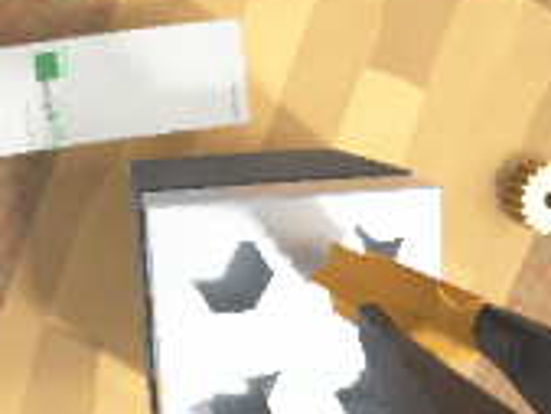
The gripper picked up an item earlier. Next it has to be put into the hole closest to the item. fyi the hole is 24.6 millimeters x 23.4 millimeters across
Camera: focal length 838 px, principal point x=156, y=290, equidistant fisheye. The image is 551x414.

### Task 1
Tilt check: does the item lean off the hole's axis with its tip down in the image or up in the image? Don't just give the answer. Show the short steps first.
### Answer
Tip at x=341, y=274
50 mm back along its center line: x=421, y=317
If it were straight, that would be at x=404, y=325
The difference has a component of 7.7 px up in the image
At about 4.52 px/mm, that's 7.7 / 4.52 = 1.7 mm
Its tail end leans asin(1.7 / 50) = 2° that way, so its tip points down in the image
So: Down
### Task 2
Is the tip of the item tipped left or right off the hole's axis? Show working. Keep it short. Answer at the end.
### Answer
Tip at x=341, y=274
50 mm back along its center line: x=421, y=317
If it were straight, that would be at x=404, y=325
The difference has a component of 17.5 px right
At about 4.32 px/mm, that's 17.5 / 4.32 = 4.1 mm
Its tail end leans asin(4.1 / 50) = 5° that way, so its tip points left
So: Left
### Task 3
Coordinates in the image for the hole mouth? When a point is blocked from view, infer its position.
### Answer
x=370, y=265
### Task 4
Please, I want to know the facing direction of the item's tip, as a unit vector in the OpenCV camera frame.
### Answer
[-0.14, -0.20, 0.97]
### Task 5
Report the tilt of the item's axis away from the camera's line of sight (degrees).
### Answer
23°
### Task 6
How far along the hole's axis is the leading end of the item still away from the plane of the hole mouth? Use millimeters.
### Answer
Can't tell exactly at this size: roughly 0 to 23 mm. A closer look would help.
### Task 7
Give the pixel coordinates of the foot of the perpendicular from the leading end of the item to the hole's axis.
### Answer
x=380, y=272
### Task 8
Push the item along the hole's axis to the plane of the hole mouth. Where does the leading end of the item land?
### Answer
x=333, y=267
